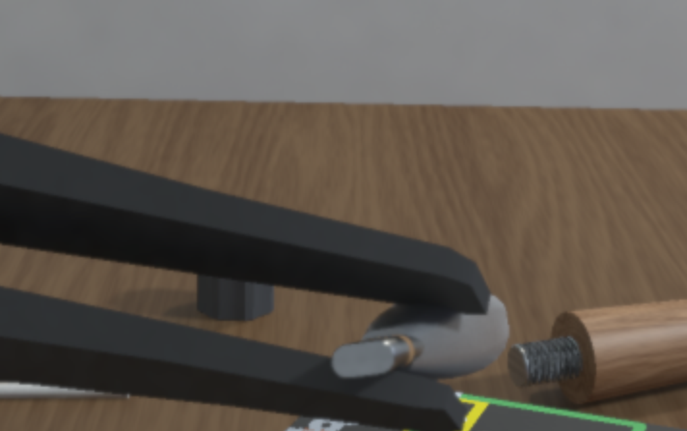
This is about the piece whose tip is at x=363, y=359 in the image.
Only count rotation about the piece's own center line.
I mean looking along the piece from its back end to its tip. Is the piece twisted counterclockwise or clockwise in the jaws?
clockwise

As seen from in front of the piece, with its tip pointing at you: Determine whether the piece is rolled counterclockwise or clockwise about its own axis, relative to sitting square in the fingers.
counterclockwise
